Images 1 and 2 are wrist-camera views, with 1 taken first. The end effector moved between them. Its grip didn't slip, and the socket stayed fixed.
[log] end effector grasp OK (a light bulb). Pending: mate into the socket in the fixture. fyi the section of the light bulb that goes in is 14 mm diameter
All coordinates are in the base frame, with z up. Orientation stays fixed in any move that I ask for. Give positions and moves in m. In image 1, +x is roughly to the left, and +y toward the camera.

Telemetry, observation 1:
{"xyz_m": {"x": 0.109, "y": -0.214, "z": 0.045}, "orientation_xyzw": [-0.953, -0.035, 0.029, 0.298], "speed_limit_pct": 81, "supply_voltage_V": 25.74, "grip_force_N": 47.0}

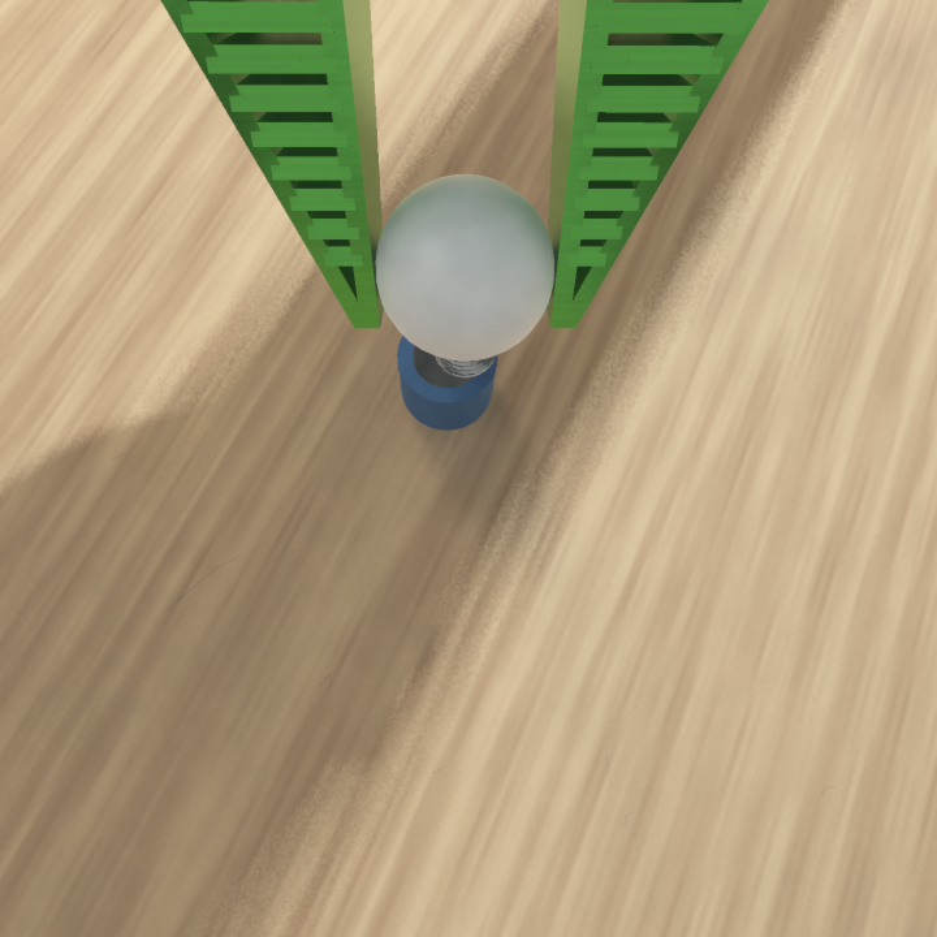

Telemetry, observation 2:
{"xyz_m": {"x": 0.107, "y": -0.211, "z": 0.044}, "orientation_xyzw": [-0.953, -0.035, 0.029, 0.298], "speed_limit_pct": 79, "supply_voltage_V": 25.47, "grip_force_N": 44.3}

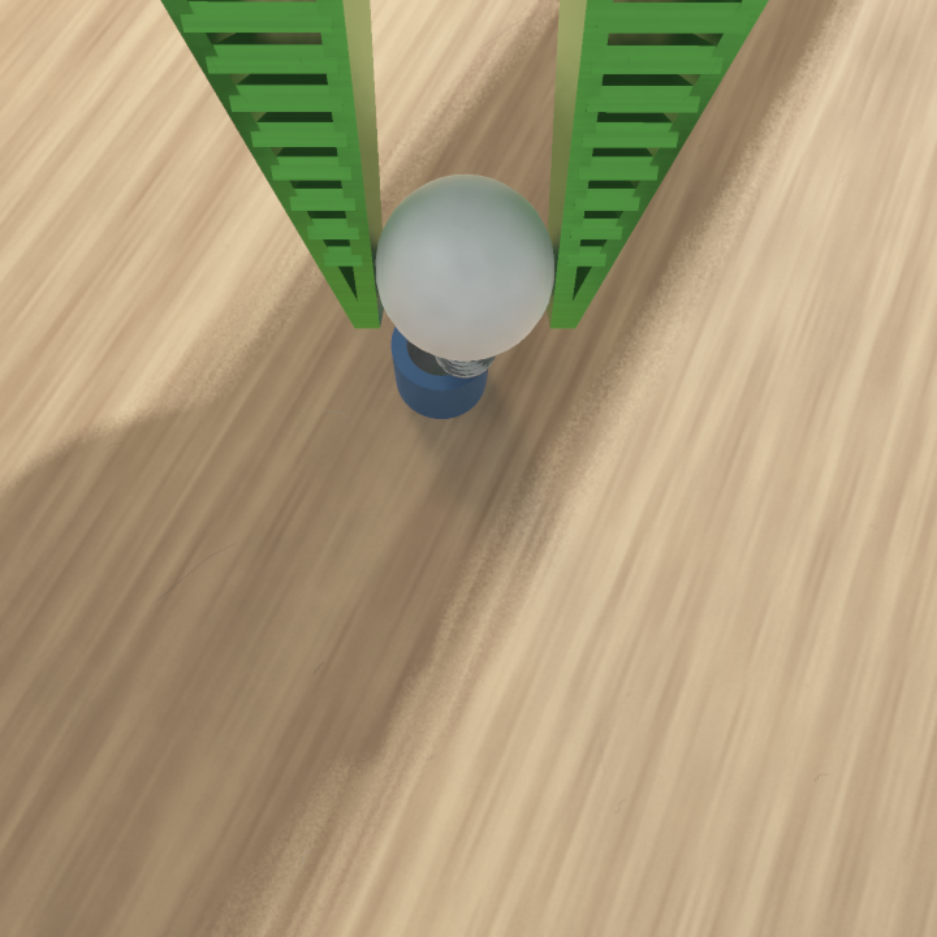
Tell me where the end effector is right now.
{"x": 0.107, "y": -0.211, "z": 0.044}
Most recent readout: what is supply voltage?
25.47 V
